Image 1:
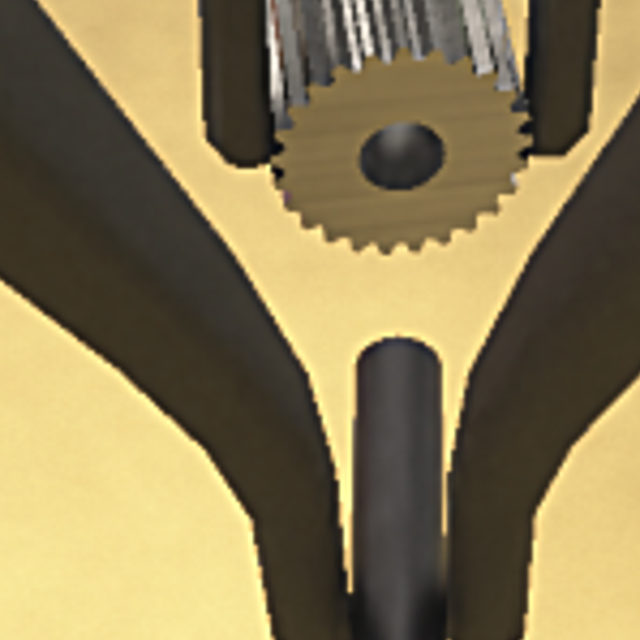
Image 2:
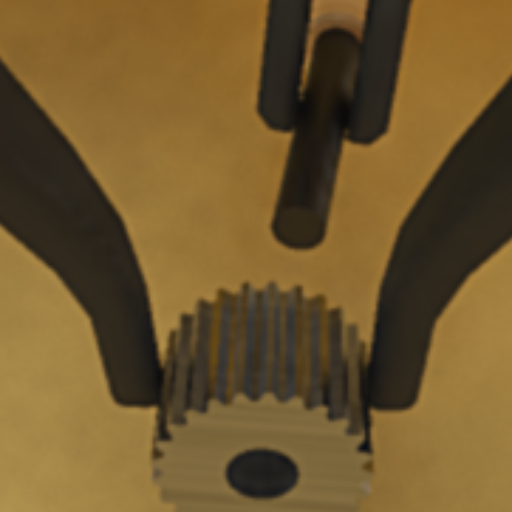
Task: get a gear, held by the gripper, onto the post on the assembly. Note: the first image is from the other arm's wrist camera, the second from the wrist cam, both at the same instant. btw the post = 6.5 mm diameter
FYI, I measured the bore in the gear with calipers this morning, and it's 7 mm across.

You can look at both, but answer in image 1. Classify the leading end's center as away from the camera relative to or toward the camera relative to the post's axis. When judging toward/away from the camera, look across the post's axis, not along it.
Toward
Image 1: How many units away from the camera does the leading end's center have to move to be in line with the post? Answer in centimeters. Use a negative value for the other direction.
0.2
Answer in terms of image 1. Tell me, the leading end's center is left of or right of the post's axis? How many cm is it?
0.0 cm
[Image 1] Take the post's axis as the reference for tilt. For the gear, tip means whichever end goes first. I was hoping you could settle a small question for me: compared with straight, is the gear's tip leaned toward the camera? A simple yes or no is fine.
No
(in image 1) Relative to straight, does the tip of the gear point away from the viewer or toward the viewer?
away
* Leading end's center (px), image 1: (402, 157)
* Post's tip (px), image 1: (398, 370)
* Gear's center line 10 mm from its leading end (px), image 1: (386, 72)
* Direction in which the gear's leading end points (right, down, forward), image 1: [0.14, 0.84, -0.52]
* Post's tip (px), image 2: (298, 229)
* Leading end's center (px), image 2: (265, 362)
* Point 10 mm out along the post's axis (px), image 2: (285, 289)
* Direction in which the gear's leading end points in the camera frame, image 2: [0.03, -0.71, 0.70]
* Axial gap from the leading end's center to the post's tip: 2.3 cm
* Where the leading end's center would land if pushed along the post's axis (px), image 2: (297, 217)
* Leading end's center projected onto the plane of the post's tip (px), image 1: (402, 352)
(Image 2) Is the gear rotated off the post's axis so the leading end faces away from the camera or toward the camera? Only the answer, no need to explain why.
Away
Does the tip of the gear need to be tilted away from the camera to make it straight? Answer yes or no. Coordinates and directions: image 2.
no
